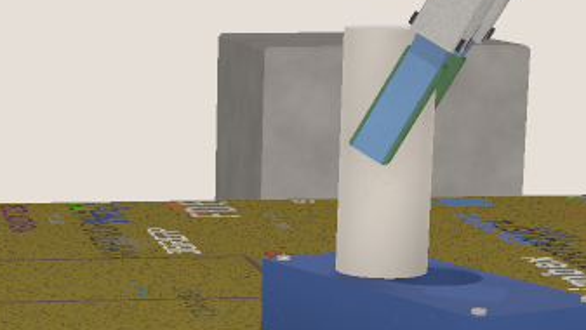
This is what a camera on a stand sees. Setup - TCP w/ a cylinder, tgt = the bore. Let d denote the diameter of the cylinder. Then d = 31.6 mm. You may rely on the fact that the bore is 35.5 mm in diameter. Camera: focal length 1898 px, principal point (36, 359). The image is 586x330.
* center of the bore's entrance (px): (431, 276)
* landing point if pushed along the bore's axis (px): (380, 273)

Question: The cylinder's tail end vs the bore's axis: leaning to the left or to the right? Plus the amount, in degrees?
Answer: 0°

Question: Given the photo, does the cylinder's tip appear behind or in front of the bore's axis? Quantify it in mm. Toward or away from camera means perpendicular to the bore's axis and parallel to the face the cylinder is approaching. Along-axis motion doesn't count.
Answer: Unclear from this view: somewhere between 7.0 mm in front and 8.0 mm behind. I'd look again from closer, or from another side.
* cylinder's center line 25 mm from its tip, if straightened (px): (383, 199)
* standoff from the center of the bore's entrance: 1.3 mm
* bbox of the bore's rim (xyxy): [379, 267, 483, 285]

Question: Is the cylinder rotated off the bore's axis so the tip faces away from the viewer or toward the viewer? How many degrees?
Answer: 0°
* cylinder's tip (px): (381, 270)
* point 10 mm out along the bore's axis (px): (432, 248)
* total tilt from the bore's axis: 0°
